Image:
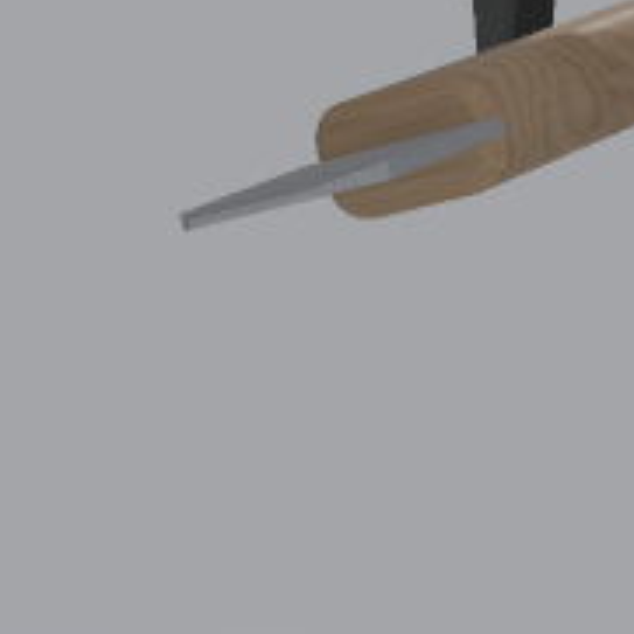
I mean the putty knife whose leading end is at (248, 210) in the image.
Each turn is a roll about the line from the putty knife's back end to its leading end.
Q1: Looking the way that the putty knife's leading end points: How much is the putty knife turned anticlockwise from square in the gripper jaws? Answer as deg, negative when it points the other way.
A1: -10.1
